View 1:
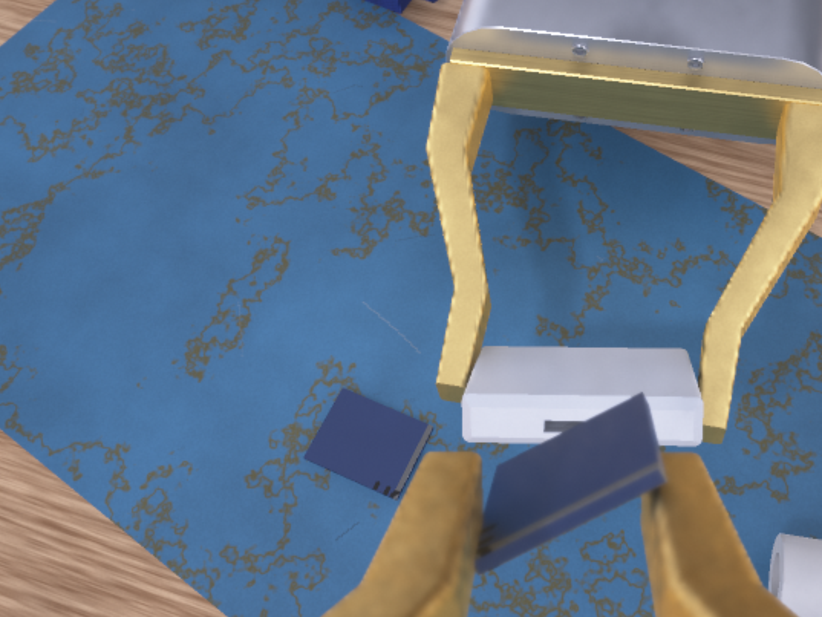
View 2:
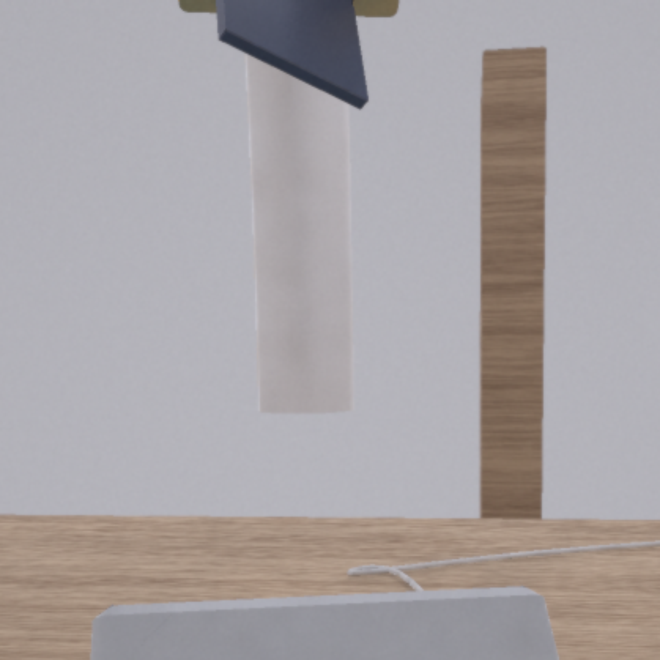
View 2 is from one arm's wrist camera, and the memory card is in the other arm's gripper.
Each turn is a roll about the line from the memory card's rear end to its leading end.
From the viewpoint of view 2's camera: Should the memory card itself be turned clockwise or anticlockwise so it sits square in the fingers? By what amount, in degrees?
anticlockwise, 28°
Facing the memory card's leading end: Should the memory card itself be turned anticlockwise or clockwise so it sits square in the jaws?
anticlockwise
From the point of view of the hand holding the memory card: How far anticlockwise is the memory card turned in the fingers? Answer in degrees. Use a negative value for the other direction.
28
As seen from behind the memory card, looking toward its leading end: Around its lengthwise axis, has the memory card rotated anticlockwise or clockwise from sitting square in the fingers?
anticlockwise
